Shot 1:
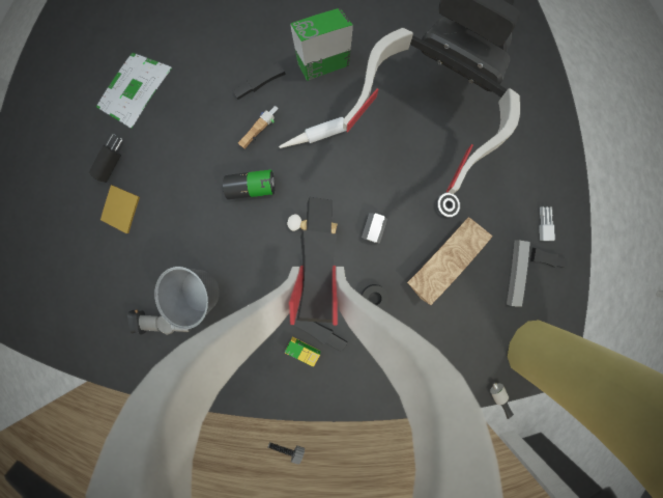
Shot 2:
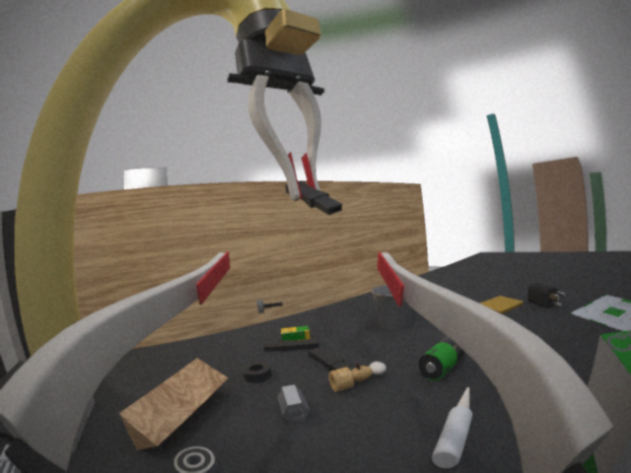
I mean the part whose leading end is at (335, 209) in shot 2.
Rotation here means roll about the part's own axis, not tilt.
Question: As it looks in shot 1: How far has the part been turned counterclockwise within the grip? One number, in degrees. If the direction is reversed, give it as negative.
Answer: -15

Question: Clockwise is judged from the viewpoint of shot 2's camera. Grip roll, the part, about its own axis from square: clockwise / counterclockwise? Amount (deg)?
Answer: Counterclockwise, 15°

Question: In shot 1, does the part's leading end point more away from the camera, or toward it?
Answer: Away
